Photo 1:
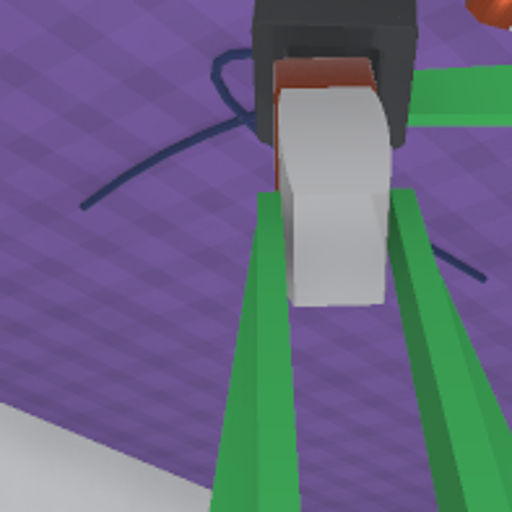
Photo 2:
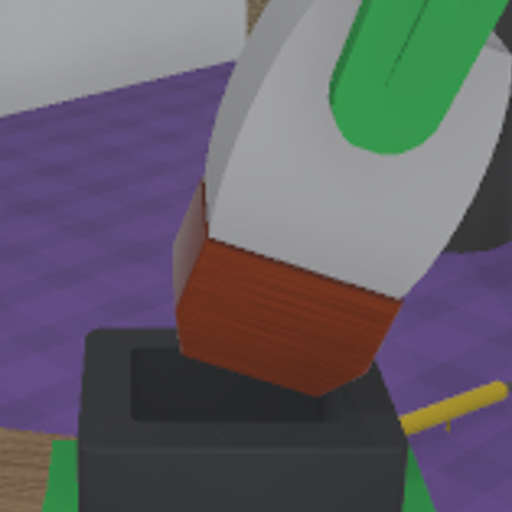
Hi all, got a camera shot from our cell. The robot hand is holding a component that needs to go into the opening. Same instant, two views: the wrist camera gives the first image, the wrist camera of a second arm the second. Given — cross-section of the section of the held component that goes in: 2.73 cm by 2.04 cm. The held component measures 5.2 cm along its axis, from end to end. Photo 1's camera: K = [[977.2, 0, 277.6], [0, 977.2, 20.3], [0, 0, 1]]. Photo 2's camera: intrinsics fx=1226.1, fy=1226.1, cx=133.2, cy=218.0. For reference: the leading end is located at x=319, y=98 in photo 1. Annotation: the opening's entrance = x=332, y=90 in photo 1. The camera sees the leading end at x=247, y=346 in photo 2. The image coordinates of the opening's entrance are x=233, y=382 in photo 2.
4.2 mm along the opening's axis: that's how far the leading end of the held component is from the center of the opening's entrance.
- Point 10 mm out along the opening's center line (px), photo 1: x=331, y=125
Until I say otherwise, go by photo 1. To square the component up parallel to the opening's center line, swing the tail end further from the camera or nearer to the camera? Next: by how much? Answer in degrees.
20 degrees further
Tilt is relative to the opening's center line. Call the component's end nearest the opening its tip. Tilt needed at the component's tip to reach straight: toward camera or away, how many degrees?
Toward, 20°
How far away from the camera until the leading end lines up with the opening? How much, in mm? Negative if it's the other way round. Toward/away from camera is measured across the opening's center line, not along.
2
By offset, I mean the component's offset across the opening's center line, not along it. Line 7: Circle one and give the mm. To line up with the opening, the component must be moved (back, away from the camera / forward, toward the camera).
Back, away from the camera, 2 mm
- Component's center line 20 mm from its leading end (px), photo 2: x=303, y=226
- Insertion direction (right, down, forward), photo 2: [0.00, 0.94, 0.35]
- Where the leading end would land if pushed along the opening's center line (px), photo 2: x=246, y=372
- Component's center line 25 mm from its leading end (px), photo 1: x=327, y=162
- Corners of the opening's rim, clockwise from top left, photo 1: x=283, y=45, x=384, y=48, x=377, y=132, x=284, y=128
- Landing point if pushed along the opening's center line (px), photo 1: x=319, y=84
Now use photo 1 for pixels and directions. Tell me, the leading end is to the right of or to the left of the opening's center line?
Left
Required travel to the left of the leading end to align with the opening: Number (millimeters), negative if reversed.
-3
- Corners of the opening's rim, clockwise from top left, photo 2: x=130, y=346, x=325, y=346, x=350, y=422, x=129, y=422
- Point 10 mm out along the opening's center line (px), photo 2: x=235, y=317
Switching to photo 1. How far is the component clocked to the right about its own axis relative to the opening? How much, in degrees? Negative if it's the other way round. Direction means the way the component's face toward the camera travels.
0
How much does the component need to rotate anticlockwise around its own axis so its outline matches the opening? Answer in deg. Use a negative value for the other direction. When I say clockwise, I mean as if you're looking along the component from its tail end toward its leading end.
0
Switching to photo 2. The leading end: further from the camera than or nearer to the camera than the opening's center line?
Further
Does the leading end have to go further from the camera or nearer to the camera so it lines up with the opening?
Nearer
